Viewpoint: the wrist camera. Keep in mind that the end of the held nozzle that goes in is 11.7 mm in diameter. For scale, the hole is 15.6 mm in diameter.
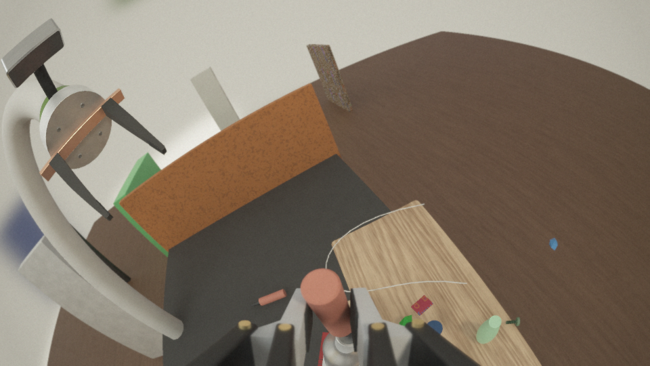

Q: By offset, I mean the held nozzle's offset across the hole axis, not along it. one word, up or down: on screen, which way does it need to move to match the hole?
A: up

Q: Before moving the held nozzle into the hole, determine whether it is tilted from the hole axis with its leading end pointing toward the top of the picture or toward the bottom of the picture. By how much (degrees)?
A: 1° down

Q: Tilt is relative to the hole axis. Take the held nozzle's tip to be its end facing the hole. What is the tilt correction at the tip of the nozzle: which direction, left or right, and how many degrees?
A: Left, 10°

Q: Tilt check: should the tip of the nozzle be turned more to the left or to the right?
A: left

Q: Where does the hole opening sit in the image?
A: (348, 334)

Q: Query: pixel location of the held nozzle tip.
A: (346, 335)

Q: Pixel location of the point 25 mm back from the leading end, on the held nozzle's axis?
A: (341, 326)

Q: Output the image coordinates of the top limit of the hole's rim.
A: (348, 325)

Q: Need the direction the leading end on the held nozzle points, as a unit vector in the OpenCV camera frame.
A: [0.20, 0.73, 0.65]

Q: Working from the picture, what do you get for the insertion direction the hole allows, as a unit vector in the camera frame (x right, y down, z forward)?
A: [0.02, 0.74, 0.67]

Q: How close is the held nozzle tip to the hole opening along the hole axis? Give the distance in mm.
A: Hard to tell when looking along the axis: about 0 to 10 mm. A look from the side would help.

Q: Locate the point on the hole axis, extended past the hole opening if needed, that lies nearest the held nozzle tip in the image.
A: (349, 332)

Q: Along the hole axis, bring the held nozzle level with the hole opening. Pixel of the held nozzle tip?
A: (346, 337)

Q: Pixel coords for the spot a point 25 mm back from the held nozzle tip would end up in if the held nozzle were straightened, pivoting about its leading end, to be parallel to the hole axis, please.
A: (348, 326)
